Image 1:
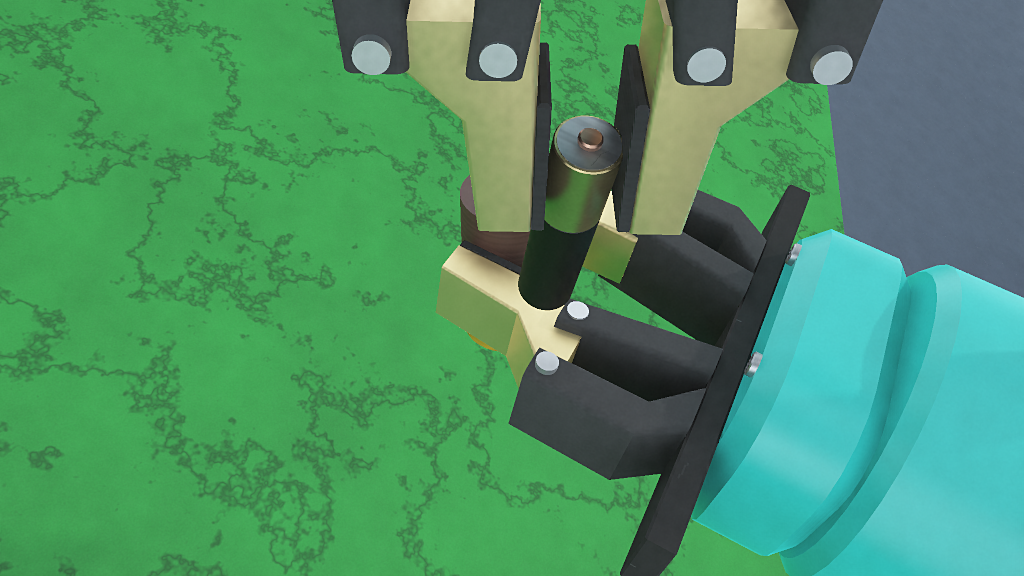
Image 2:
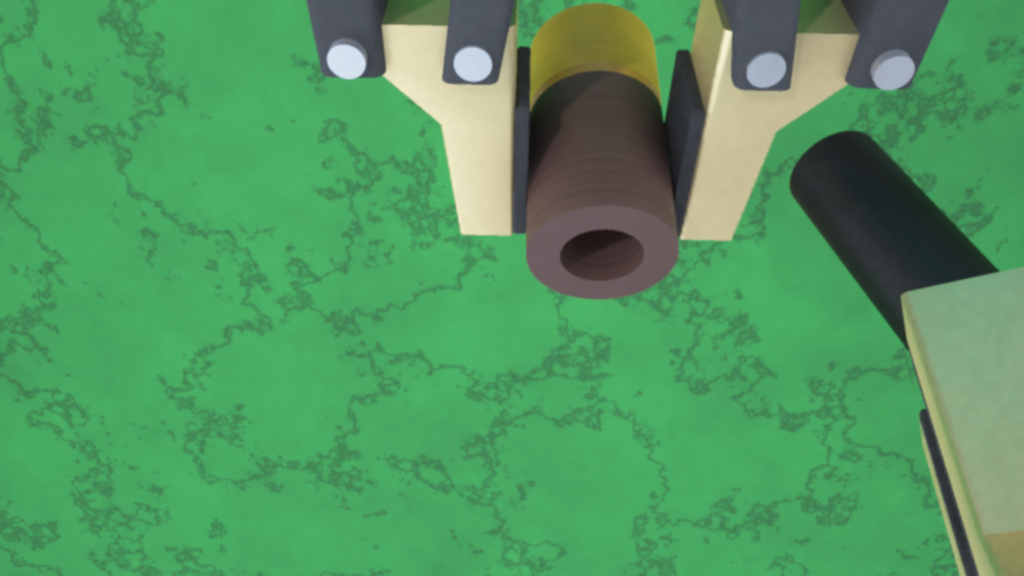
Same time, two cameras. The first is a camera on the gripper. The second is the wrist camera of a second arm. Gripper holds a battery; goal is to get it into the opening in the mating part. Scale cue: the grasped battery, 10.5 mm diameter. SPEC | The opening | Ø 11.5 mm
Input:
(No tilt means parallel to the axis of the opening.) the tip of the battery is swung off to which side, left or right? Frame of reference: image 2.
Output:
left

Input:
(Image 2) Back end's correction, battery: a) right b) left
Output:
b

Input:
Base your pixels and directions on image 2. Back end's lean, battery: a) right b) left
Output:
a

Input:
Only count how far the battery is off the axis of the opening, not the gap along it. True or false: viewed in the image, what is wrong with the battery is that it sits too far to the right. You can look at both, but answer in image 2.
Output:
True

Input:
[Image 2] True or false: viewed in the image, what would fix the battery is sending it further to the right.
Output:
False

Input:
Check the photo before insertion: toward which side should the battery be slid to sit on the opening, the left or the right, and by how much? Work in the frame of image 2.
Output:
The left, 29.1 mm

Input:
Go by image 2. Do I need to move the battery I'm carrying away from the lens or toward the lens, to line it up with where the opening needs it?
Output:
I need to move it away from the lens.

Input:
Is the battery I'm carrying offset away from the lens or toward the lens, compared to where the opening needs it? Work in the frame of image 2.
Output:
It's offset toward the lens.

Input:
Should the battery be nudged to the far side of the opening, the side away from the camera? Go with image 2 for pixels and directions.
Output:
Yes

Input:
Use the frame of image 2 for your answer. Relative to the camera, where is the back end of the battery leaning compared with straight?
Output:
Toward the camera

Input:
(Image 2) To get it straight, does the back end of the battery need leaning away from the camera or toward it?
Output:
Away from the camera
